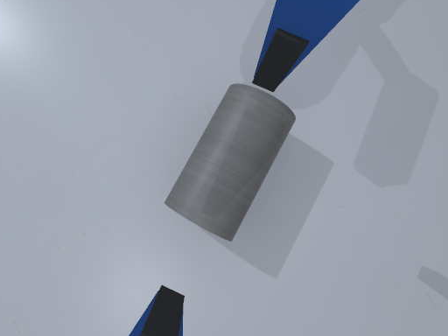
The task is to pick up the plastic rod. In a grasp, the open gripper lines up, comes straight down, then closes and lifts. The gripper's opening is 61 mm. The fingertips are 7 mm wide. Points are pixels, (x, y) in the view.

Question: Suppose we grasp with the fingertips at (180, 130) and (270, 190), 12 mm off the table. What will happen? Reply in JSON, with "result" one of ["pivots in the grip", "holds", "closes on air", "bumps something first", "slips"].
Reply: {"result": "holds"}
